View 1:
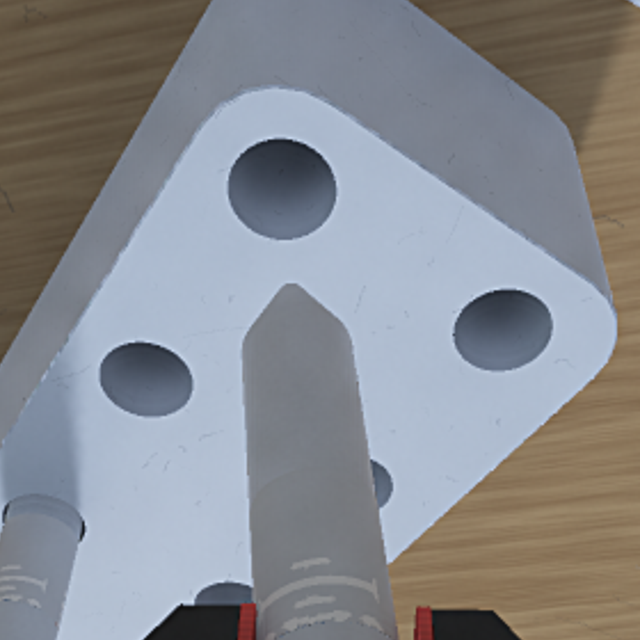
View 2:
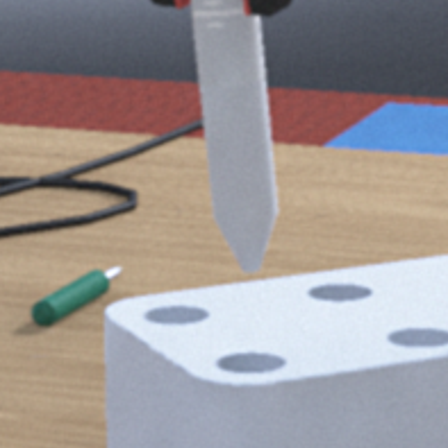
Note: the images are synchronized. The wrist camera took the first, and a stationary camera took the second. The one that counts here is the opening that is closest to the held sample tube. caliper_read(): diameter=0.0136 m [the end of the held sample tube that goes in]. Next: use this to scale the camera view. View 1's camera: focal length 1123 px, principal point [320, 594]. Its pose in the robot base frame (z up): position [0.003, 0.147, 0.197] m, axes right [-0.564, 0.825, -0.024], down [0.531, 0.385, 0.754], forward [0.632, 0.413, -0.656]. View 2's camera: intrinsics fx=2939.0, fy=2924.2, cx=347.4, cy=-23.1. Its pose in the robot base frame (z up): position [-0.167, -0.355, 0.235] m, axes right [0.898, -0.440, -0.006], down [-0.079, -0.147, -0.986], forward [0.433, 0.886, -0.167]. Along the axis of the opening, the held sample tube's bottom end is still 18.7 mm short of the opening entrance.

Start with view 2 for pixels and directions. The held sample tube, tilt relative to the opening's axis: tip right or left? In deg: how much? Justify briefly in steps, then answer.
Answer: Tip at [251, 270]
50 mm back along its center line: [227, 36]
If it were straight, that would be at [248, 36]
The difference has a component of 20.7 px left
At about 4.84 px/mm, that's 20.7 / 4.84 = 4.3 mm
Its back end leans asin(4.3 / 50) = 5° that way, so its tip points right
=> right, 5°

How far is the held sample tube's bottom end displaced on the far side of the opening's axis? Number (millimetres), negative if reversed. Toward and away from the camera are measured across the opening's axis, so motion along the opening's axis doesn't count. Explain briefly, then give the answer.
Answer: View 2: tip at [251, 270], opening at [250, 362]
View 1: tip at [291, 294], opening at [282, 191]
Let g be the gap along the axis, d the offset away from view 2's camera, and s the offset to the right in view 2
s ≈ 0.4 mm
In view 2 it looks 19.2 mm out along the axis: 0.96 g + 0.29 d = 19.2
In view 1 it looks 2.3 mm across the axis (right is positive): 0.61 d - 0.79 s = 2.3
Solving: g = 18.7 mm, d = 4.3 mm
=> +4.3

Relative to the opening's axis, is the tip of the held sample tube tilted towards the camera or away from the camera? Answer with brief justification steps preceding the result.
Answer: If it were straight, the held sample tube would be seen about 75° from end-on
It's seen about 78° from end-on
Its back end leans 78 - 75 = 3° away from the camera, so its tip points towards the camera
=> towards
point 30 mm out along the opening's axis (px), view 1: [270, 320]
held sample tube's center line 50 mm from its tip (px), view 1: [320, 582]
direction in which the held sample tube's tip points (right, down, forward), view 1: [-0.08, -0.75, 0.65]
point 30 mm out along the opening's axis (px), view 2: [249, 223]
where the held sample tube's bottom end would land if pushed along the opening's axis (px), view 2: [252, 356]
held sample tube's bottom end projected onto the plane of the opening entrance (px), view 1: [296, 217]
